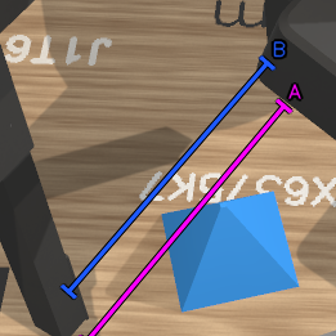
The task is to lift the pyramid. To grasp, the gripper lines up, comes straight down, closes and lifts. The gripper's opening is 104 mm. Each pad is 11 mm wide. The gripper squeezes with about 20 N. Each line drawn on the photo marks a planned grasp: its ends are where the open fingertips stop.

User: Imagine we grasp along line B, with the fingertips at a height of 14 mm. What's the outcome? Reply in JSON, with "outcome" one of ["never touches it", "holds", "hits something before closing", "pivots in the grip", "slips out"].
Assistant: {"outcome": "never touches it"}
